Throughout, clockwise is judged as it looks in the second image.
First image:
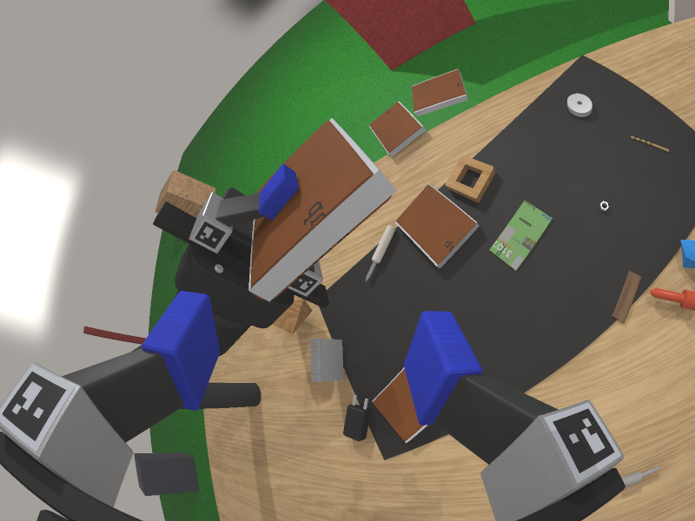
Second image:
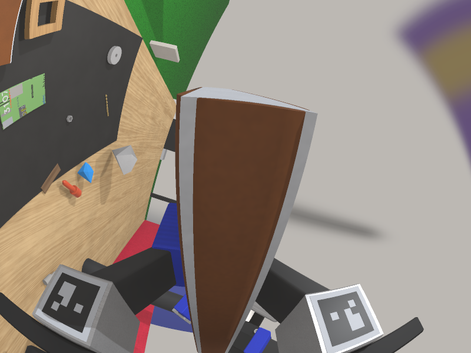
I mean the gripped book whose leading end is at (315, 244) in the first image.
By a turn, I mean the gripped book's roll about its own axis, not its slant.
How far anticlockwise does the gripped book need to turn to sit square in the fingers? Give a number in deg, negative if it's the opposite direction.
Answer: -5
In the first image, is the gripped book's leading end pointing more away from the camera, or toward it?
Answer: Toward
